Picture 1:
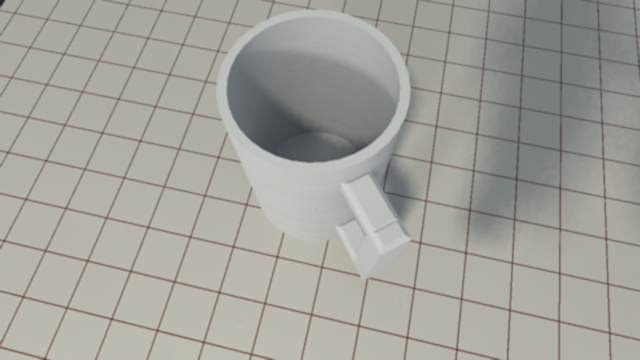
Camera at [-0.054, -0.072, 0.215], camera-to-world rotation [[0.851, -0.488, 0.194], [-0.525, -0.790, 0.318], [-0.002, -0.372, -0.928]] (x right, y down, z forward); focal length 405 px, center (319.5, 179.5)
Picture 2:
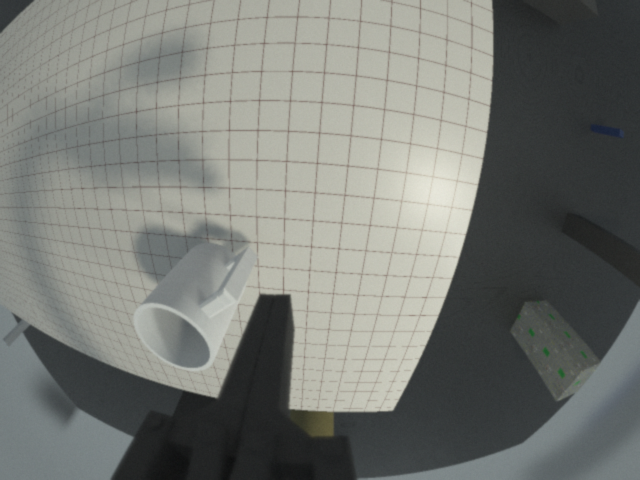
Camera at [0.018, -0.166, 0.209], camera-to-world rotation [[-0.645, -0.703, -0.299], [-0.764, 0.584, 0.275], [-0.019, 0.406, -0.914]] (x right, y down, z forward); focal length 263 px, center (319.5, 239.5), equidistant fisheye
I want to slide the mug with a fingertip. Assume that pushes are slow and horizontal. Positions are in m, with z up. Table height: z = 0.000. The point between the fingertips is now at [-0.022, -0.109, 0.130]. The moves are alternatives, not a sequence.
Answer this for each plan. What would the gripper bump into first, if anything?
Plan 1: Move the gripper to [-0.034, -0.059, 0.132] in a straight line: Nothing
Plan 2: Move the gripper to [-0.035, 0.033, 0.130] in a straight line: Nothing
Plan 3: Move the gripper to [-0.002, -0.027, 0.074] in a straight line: The mug
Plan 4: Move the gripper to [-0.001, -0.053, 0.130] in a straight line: Nothing
